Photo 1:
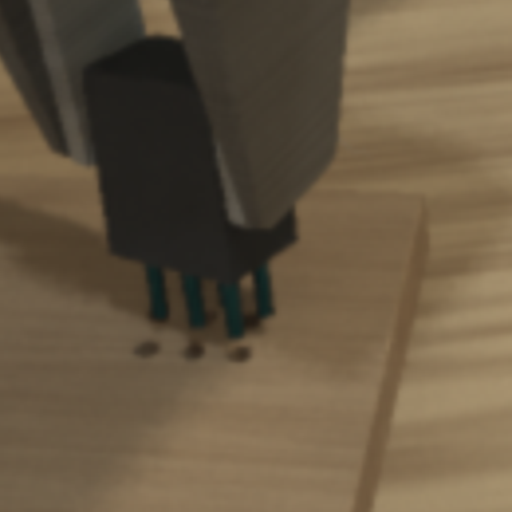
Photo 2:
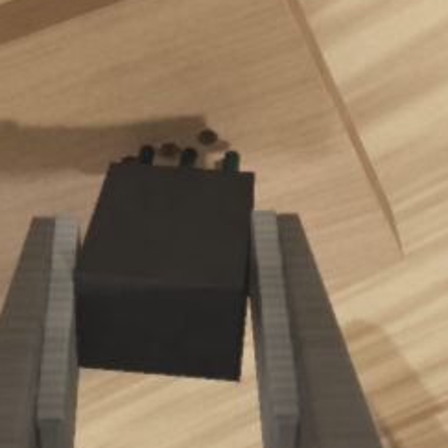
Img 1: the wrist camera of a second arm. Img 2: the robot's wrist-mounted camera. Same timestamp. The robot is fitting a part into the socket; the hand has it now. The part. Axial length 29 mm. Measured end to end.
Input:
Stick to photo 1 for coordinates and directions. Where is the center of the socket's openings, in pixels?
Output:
(199,332)
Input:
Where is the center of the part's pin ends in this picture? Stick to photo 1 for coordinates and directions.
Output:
(213,314)
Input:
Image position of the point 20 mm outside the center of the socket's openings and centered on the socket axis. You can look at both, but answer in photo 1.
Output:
(168,190)
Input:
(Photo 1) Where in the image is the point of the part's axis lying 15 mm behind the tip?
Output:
(196,186)
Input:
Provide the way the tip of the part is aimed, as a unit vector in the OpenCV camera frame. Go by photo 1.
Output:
[0.05, 0.90, 0.42]
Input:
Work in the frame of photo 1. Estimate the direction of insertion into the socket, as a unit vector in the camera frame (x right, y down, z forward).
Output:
[0.05, 0.76, 0.65]
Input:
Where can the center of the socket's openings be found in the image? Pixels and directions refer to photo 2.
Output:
(177,166)
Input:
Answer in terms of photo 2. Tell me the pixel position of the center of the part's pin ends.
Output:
(189,173)
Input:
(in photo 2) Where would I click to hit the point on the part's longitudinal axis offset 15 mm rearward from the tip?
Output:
(174,246)
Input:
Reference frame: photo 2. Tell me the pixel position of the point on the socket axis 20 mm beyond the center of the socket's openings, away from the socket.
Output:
(180,297)
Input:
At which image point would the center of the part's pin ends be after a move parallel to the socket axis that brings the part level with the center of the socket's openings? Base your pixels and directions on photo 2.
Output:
(188,159)
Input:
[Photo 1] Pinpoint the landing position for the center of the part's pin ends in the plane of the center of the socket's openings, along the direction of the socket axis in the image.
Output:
(216,330)
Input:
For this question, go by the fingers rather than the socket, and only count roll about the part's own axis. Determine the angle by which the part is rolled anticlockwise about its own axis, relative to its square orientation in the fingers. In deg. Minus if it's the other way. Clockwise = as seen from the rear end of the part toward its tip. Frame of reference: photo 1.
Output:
-1
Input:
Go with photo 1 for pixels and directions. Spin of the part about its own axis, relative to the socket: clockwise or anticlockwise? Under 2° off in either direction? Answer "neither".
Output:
clockwise
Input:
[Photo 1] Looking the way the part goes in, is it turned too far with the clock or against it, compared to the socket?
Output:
With it
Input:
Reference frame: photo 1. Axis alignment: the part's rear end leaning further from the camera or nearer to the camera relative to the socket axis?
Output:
further
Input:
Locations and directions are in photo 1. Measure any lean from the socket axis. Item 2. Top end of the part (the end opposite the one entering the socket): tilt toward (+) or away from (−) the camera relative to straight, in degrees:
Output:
-15°
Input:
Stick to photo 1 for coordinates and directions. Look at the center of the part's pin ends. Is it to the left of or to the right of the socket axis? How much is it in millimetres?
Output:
right, 1.8 mm
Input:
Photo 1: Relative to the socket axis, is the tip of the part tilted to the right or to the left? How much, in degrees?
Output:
left, 4°
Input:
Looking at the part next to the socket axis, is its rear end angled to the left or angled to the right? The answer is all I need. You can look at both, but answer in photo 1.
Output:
right
